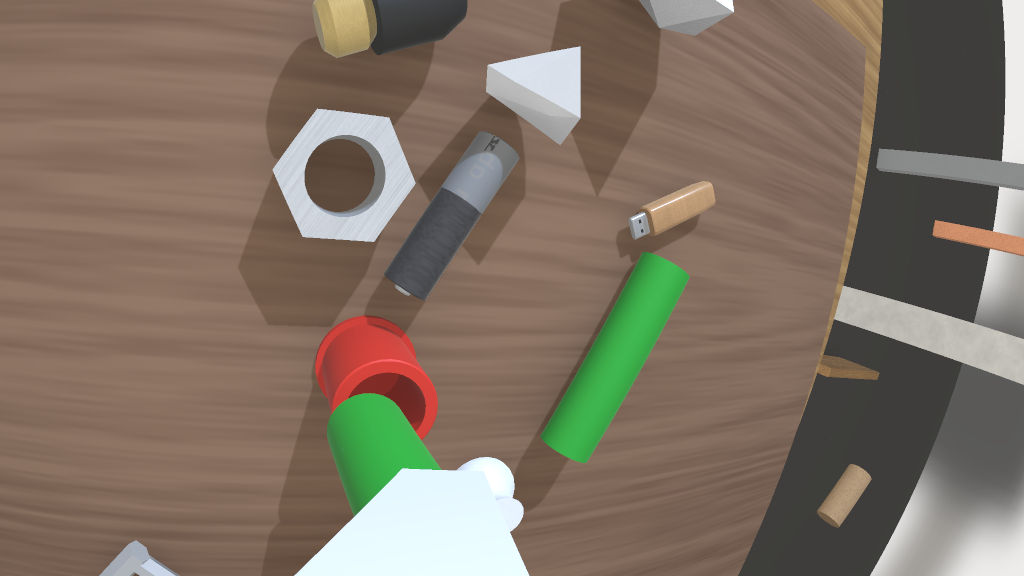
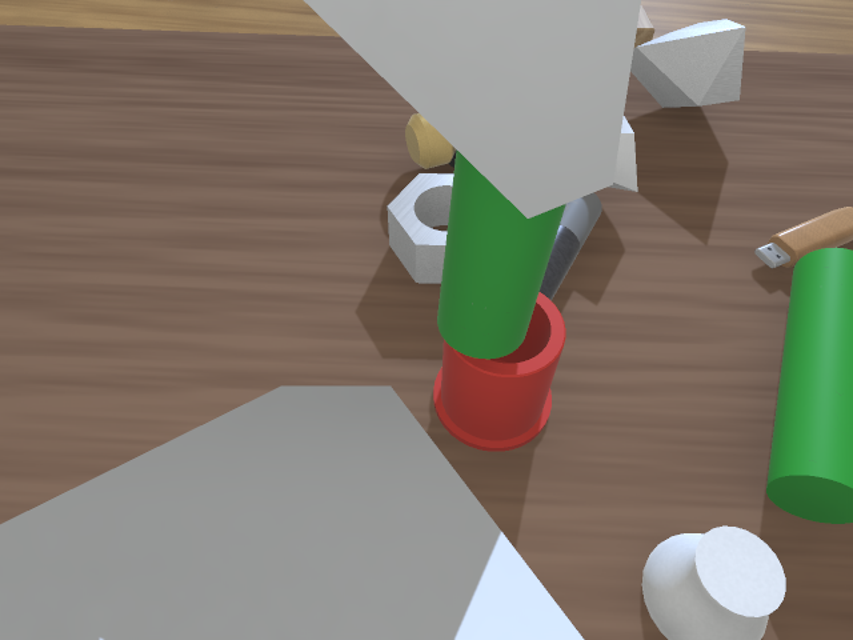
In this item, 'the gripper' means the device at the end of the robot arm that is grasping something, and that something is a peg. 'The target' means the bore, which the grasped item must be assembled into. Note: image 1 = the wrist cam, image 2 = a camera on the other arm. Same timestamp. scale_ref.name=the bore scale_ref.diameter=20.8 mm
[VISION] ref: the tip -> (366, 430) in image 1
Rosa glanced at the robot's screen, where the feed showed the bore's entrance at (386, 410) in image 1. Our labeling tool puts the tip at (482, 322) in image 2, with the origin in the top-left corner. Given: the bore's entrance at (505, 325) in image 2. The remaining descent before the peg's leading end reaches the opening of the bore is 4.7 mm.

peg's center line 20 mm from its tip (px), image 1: (387, 472)
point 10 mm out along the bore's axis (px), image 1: (394, 429)
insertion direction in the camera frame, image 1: [-0.41, -0.22, 0.88]
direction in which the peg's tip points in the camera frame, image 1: [-0.46, -0.20, 0.86]
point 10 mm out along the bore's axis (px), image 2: (510, 296)
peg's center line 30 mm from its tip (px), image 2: (504, 217)
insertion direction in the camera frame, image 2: [-0.01, 0.61, 0.79]
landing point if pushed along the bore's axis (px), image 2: (480, 334)
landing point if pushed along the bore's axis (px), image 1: (363, 421)
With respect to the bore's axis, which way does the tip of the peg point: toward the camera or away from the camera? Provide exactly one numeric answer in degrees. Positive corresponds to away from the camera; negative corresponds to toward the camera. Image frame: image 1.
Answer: 0
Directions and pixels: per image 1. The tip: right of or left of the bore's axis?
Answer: left
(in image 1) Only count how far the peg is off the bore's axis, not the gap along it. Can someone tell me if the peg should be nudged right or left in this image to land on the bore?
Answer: It should be nudged right.
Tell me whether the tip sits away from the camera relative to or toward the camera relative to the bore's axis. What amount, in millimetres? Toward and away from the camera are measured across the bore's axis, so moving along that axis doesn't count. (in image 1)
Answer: away, 0.5 mm
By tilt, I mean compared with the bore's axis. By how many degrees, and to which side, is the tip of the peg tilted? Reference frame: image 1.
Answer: 3° to the left
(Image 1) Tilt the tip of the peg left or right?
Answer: Right
